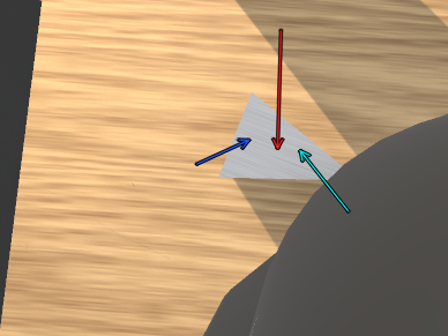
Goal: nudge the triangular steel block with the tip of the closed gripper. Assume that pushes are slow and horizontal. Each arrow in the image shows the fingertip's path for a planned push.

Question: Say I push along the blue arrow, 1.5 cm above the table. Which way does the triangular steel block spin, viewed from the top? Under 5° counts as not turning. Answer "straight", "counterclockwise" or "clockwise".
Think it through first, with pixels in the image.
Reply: The push goes from [196, 164] to [248, 140].
In the image, it goes mostly right.
The center of mass is at [278, 150].
The push's line passes above the center of mass.
Pushing right, above the center of mass, turns it clockwise.
Answer: clockwise
